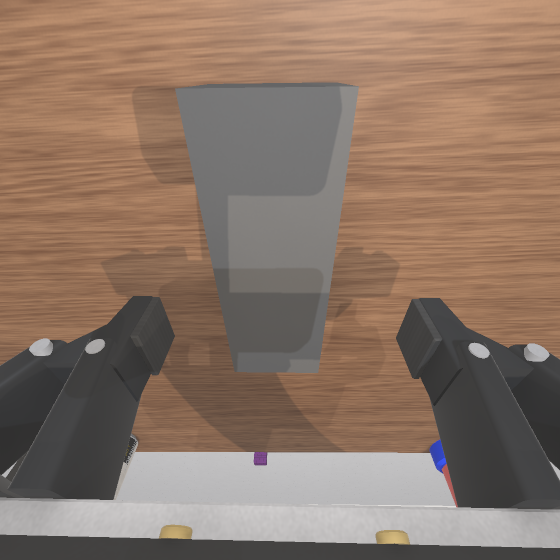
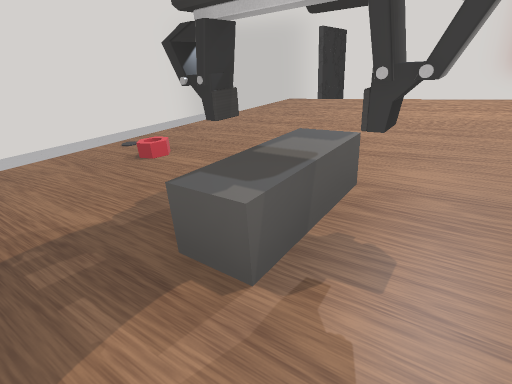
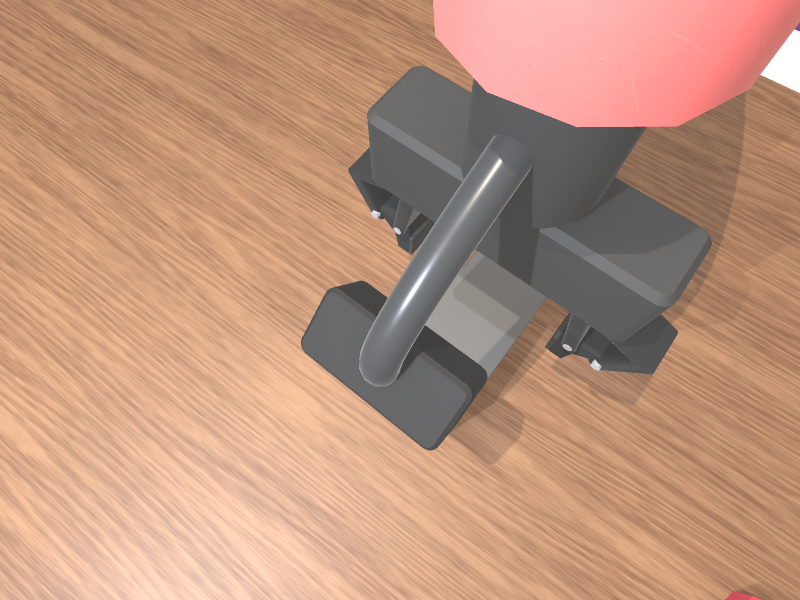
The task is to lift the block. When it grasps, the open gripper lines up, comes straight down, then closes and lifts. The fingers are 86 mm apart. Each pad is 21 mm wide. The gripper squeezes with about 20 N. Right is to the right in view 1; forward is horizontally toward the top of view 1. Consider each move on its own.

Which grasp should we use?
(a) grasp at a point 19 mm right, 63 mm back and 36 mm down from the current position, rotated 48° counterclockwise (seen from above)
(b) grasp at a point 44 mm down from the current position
(b)
